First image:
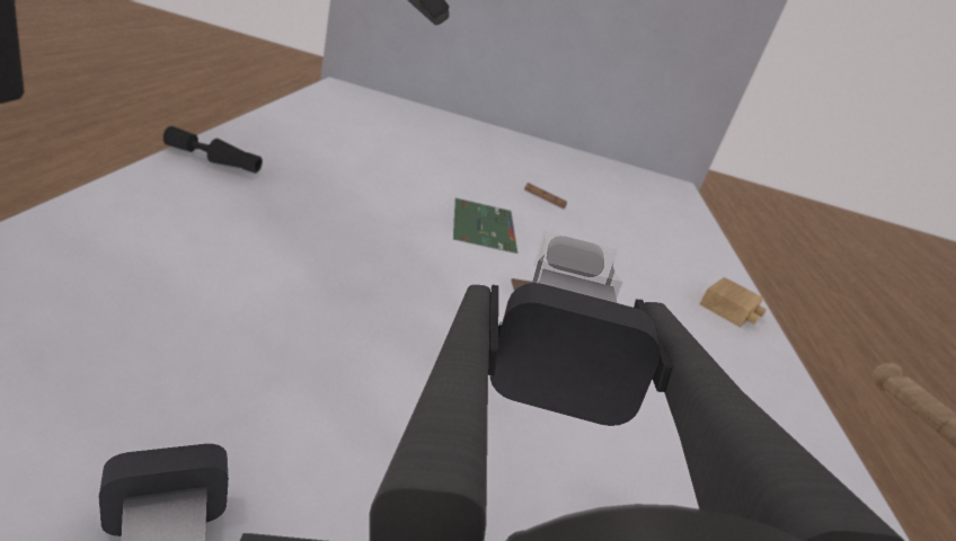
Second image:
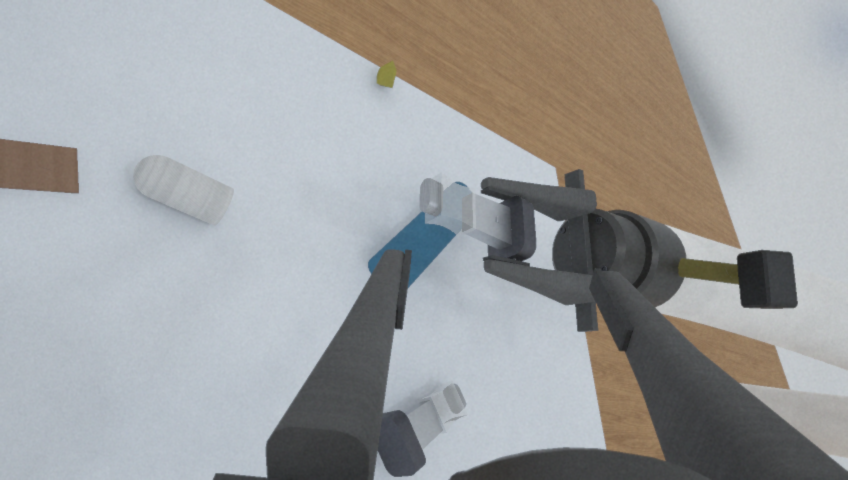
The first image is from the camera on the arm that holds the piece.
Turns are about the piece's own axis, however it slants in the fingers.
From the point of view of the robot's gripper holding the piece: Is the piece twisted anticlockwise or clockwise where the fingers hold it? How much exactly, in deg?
6 degrees clockwise
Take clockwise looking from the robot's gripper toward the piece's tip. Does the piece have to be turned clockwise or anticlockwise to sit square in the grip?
Anticlockwise
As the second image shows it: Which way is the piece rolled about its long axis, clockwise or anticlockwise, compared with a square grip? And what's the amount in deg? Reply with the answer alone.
6 degrees anticlockwise
